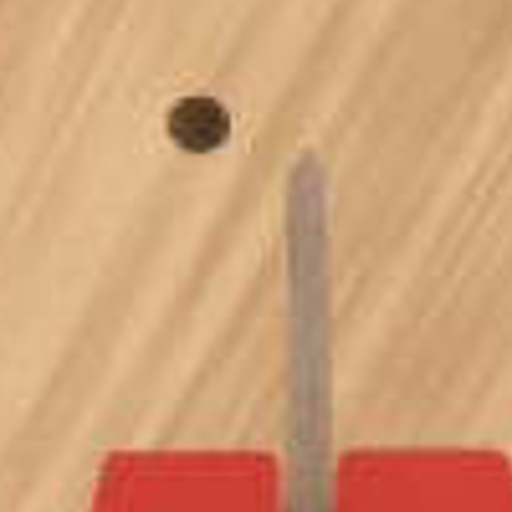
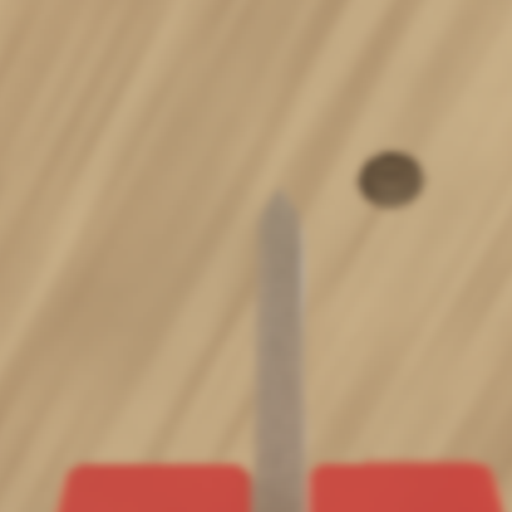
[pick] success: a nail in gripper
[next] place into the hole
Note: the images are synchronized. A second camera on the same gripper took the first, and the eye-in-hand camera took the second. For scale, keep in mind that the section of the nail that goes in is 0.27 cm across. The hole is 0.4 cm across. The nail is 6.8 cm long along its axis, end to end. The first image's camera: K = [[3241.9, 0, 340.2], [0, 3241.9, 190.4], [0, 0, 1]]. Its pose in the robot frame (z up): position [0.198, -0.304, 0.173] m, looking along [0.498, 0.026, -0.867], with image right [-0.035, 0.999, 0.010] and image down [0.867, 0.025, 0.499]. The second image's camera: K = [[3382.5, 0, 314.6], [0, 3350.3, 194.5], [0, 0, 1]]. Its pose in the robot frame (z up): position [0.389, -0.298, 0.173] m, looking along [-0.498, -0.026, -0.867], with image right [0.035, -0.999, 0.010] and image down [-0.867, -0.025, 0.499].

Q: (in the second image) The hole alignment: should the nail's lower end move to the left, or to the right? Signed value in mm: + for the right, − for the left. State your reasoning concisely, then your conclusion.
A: Tip at (279, 190), hole at (391, 180)
Gap along the axis ≈ 2.1 mm
Pushed straight in, it lands at (279, 172)
Its miss has a component of 111.3 px to the left
Scale that way ≈ 17.18 px/mm
Offset = 111.3 / 17.18 = 6.5 mm
=> 6.5
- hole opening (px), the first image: (198, 124)
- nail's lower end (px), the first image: (306, 149)
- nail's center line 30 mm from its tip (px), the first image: (307, 432)
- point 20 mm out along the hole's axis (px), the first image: (188, 300)
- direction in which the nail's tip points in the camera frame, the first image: [-0.01, -0.50, 0.87]
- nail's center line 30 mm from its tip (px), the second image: (280, 486)
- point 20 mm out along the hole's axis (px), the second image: (402, 364)
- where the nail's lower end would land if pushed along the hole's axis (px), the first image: (306, 132)
